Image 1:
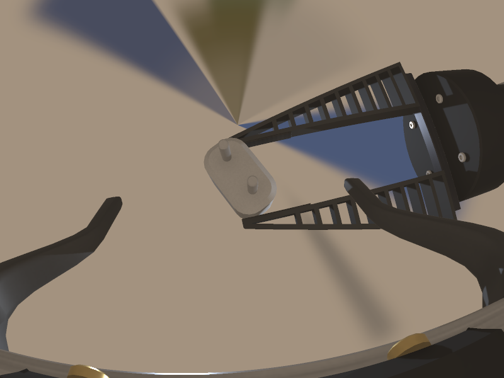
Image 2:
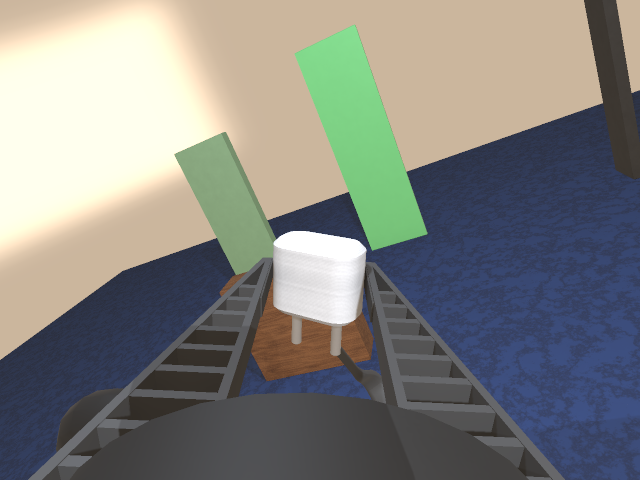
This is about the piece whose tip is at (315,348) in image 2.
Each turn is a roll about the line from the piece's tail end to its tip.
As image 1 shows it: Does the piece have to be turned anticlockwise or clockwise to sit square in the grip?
Clockwise

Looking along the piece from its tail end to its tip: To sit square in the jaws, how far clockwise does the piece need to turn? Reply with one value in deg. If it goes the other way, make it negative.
-25

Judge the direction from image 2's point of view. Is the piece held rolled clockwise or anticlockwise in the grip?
Clockwise
